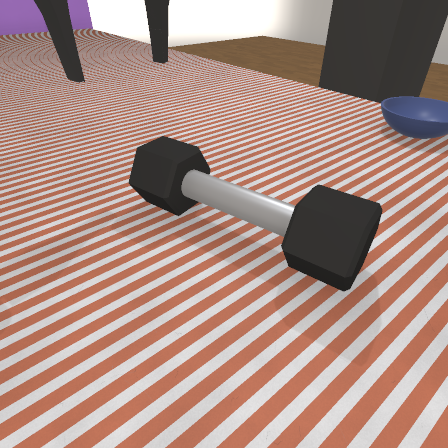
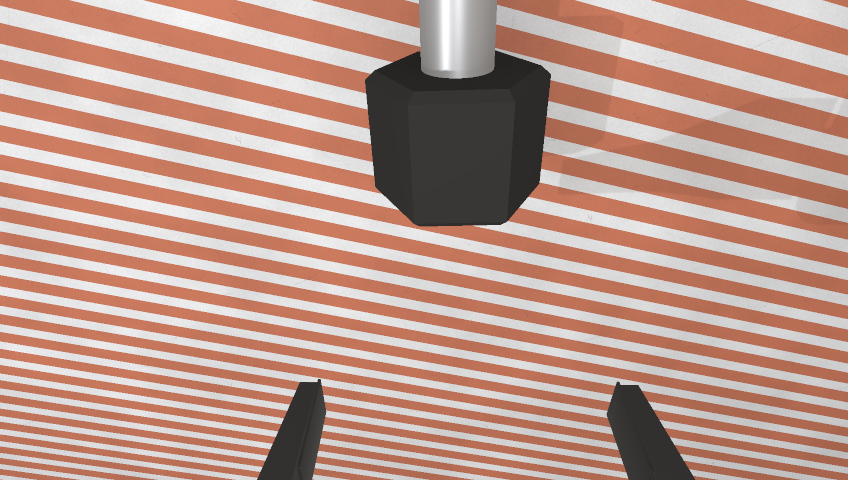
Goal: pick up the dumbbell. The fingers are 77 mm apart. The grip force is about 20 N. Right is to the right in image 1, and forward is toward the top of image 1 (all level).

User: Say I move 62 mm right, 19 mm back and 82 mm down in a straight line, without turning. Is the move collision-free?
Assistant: No
